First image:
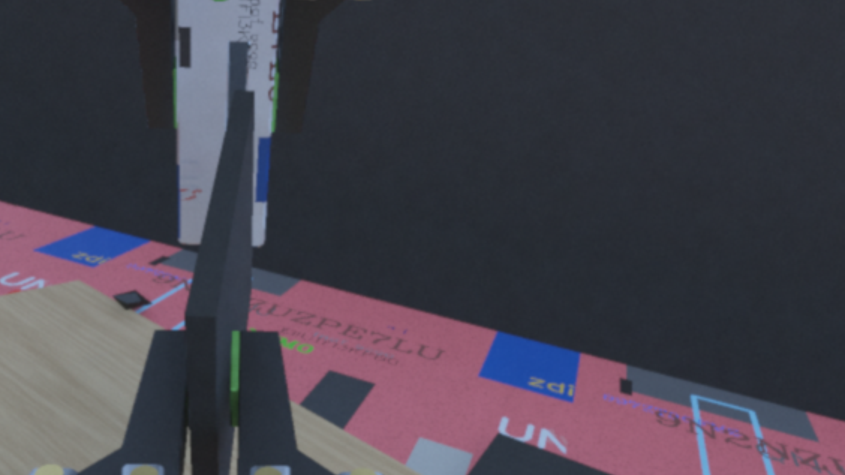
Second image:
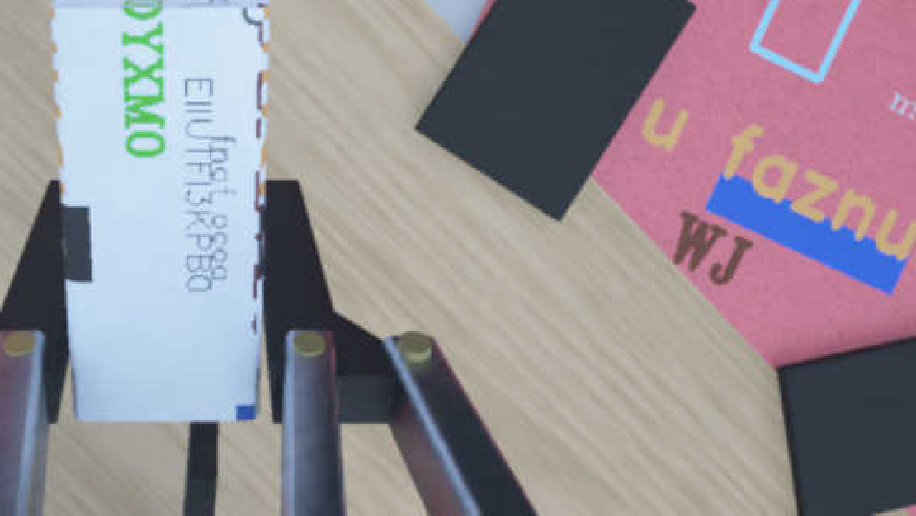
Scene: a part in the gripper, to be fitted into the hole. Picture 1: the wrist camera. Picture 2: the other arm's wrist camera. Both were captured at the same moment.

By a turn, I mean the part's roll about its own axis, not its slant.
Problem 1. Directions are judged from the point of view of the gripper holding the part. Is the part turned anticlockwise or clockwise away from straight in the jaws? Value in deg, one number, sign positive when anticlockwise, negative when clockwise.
0

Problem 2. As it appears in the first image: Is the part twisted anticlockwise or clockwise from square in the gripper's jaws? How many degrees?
0°
